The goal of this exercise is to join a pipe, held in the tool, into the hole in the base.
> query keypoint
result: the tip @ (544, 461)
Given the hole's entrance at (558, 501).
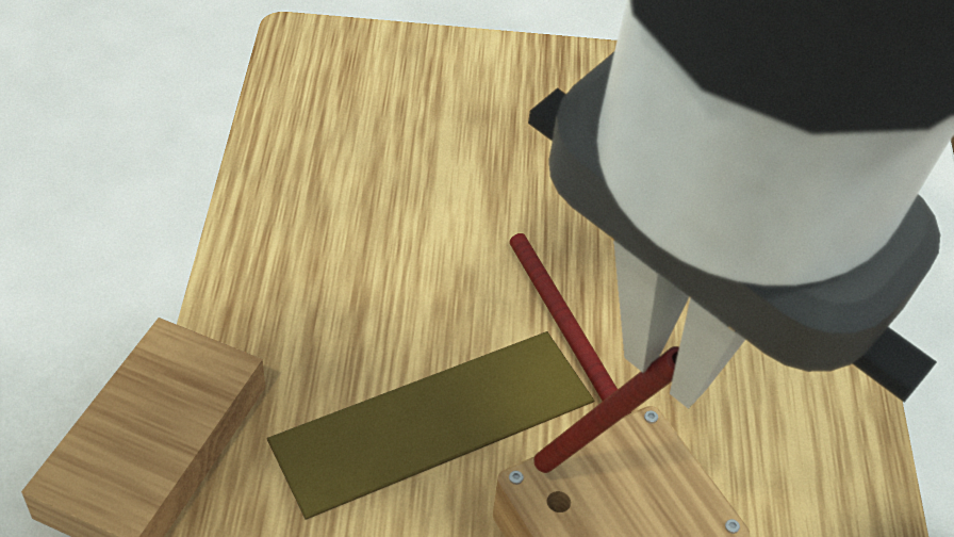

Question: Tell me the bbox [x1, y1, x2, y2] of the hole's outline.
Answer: [546, 491, 570, 512]
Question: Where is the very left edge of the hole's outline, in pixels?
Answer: (546, 499)
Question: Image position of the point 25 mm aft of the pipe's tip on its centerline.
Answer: (574, 439)
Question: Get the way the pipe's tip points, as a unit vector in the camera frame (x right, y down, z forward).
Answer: [-0.33, 0.42, 0.84]
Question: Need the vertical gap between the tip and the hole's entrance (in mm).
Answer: 13
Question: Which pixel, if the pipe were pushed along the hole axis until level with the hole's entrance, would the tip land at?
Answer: (540, 481)
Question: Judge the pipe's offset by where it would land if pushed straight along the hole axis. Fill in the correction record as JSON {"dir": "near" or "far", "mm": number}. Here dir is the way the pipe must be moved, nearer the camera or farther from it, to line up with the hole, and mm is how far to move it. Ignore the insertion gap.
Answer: {"dir": "near", "mm": 6}
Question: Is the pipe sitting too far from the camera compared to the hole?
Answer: Yes
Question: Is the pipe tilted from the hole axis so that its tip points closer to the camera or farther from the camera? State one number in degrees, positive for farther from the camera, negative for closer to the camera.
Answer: 11
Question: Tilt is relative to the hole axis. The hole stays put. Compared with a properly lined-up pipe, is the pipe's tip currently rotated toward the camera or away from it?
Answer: The tip is rotated 11° away from the camera.
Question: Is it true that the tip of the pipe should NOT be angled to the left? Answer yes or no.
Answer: yes
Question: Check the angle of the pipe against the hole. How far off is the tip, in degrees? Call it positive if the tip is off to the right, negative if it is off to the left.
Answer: -19°
